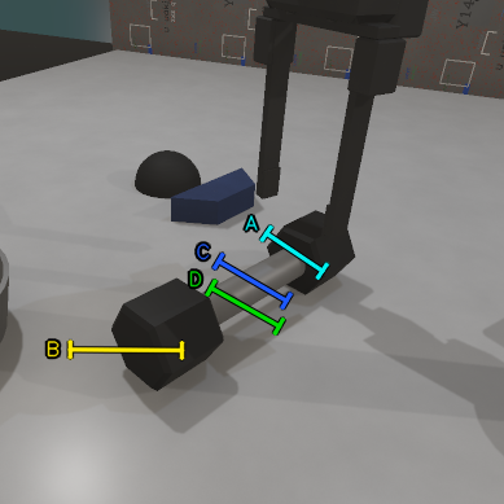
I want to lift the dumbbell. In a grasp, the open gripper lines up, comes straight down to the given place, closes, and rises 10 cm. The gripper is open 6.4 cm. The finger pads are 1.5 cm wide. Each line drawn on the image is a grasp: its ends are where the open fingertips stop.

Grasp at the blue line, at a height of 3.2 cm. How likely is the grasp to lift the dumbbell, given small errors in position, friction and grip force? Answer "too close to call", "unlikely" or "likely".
unlikely
